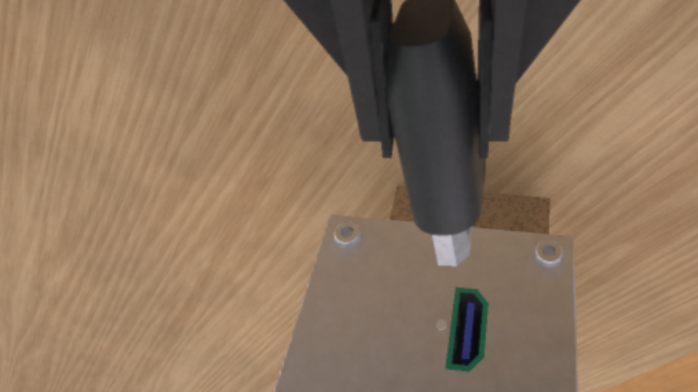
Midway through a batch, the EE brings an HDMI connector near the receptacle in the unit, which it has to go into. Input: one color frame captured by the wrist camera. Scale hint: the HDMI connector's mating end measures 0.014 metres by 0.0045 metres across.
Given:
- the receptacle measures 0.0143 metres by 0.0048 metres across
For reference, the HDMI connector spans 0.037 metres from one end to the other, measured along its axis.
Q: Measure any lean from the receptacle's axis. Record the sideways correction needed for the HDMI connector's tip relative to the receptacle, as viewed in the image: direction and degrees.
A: Left, 6°

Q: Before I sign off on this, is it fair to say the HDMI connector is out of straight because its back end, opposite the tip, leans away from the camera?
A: Yes

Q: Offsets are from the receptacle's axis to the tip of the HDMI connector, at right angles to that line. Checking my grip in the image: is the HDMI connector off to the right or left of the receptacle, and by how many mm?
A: Left, 2 mm
